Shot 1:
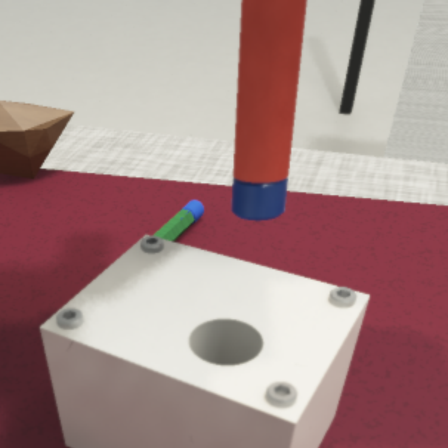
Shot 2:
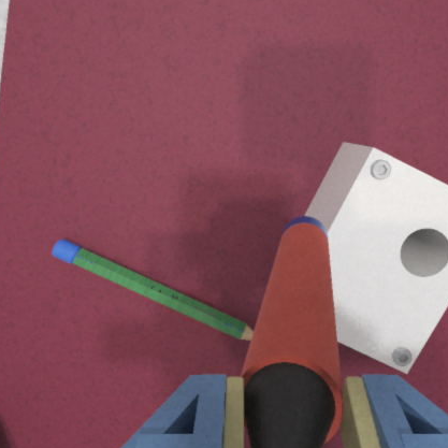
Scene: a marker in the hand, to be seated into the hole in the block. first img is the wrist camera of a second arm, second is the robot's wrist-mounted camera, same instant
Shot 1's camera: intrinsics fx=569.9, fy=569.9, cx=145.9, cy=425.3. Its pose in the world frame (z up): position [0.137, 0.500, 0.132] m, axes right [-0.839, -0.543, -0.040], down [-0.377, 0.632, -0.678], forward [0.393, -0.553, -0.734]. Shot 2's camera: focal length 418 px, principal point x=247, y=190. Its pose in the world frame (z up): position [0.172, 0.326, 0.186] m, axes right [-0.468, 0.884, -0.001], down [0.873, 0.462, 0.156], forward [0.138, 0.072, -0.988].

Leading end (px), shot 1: x=257, y=213
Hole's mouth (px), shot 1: x=225, y=341
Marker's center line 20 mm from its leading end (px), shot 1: x=263, y=132
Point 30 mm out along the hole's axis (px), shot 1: x=235, y=222
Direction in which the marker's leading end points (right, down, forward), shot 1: [0.04, 0.79, 0.61]
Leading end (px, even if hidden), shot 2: x=305, y=237
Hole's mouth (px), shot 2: x=425, y=252
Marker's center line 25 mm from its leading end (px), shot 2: x=302, y=263
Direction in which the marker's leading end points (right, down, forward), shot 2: [0.16, -0.17, 0.97]
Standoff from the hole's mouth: 9.9 mm
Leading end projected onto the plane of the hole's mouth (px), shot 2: x=301, y=229
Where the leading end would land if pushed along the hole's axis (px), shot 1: x=254, y=245

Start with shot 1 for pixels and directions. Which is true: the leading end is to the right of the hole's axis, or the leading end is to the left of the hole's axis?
Right

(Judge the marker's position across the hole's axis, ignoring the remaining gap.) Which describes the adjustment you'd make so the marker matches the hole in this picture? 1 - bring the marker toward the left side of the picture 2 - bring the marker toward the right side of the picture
1

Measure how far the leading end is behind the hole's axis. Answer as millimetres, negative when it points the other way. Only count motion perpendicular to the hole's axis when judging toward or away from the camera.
44.1

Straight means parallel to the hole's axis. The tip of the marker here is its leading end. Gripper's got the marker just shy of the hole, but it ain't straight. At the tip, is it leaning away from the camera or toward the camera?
Toward

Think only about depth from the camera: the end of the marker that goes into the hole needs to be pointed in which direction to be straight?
Away from the camera

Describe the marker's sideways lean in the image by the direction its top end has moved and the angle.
Left, 1.7°

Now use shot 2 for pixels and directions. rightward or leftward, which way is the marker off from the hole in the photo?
leftward

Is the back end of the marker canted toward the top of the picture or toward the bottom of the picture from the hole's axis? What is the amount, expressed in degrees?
0.9° down
